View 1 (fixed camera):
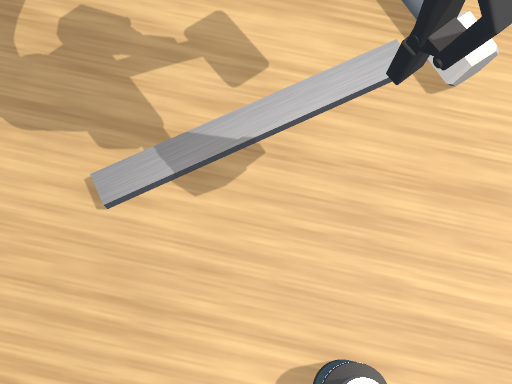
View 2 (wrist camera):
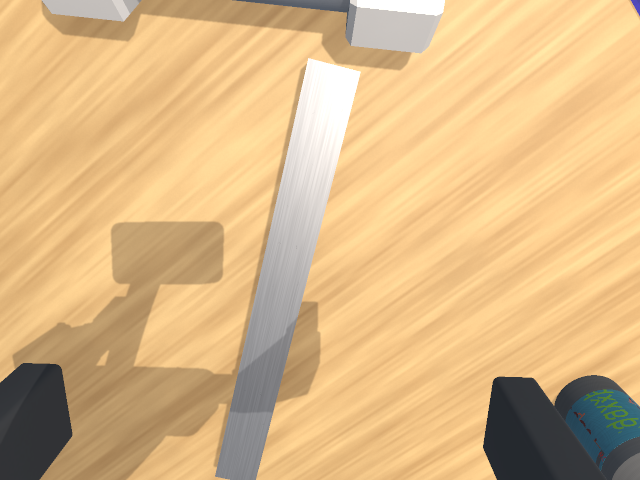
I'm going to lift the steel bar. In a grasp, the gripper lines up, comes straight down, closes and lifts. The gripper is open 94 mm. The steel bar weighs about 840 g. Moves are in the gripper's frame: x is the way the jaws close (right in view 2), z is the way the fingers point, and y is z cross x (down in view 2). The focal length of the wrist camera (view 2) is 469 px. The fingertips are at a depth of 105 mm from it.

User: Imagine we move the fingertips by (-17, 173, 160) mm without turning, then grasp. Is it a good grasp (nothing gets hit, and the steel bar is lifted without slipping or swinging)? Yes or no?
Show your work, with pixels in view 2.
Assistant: Open fingertips: (207, 471) and (349, 475)
Their height above the table: 10 mm
Way in: clear.
The fingers overlap it by 6 mm from their tips.
Width at the pads: 27 mm
Once gripped, the pads press on it head-on.
Weight: about 840 g
Center of mass: (278, 297), 127 mm horizontally from the middle of where it's gripped
That's more twist than the pads can resist.
Answer: No

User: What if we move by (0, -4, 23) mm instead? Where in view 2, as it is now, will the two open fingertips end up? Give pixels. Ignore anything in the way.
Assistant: (111, 333) and (461, 343)

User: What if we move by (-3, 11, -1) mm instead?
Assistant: (59, 443) and (467, 456)
